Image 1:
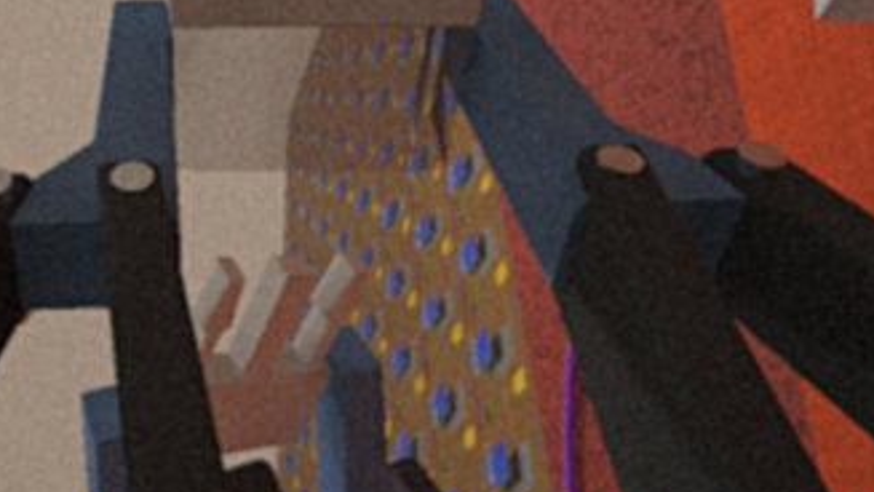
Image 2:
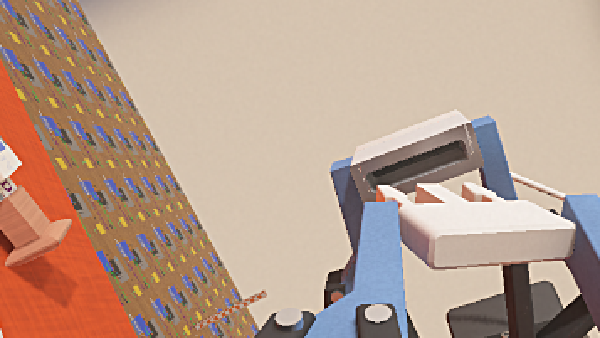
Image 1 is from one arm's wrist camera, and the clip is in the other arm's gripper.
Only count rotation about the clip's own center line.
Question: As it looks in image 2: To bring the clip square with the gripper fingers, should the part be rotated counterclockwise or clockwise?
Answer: counterclockwise
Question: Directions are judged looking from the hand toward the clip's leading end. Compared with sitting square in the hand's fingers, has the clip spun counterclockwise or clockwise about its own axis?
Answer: clockwise
